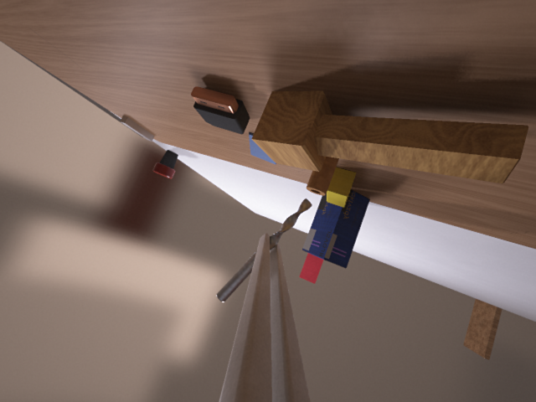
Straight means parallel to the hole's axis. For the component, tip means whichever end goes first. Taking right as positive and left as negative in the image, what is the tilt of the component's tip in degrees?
20.6°
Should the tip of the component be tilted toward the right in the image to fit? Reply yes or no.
no
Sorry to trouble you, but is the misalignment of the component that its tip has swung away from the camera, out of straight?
Yes
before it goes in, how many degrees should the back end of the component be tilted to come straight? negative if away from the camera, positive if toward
-7.7°
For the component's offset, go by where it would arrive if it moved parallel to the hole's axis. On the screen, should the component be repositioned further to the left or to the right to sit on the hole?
It should be repositioned further to the right.
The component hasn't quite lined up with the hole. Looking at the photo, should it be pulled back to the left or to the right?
It should be pulled back to the right.
